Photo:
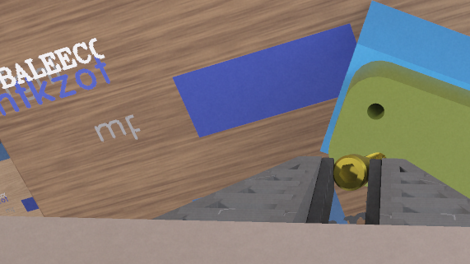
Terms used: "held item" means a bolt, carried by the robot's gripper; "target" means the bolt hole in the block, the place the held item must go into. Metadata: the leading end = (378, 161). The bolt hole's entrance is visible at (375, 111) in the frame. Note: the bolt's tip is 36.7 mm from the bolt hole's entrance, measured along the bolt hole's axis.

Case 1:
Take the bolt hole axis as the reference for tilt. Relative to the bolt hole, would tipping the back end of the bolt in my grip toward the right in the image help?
Yes

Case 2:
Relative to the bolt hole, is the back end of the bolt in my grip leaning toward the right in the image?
No

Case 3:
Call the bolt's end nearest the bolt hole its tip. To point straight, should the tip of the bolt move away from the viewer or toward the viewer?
toward

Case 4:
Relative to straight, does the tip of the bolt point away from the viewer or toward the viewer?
away

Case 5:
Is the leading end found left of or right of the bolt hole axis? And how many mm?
right, 2.2 mm

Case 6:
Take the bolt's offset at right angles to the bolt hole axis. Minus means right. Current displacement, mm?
-2.2 mm

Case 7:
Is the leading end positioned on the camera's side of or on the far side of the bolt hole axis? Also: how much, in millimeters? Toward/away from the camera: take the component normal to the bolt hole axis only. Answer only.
camera's side, 2.0 mm

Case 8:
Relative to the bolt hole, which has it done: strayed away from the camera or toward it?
toward

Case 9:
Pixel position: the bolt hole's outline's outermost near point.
(376, 103)

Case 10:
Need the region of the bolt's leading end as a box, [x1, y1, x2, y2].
[369, 152, 387, 171]

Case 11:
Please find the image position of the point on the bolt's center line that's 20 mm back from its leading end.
(355, 170)

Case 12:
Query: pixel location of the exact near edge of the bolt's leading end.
(380, 152)

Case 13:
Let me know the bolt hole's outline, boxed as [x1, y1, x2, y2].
[367, 103, 384, 119]

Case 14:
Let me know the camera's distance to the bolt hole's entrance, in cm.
17.1 cm

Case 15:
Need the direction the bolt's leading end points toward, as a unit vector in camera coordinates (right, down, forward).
[0.16, -0.04, 0.99]

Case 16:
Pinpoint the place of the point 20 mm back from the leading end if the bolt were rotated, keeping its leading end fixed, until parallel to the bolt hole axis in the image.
(373, 205)

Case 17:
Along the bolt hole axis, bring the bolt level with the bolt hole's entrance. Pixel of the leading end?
(385, 105)

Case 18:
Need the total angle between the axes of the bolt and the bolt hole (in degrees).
21°
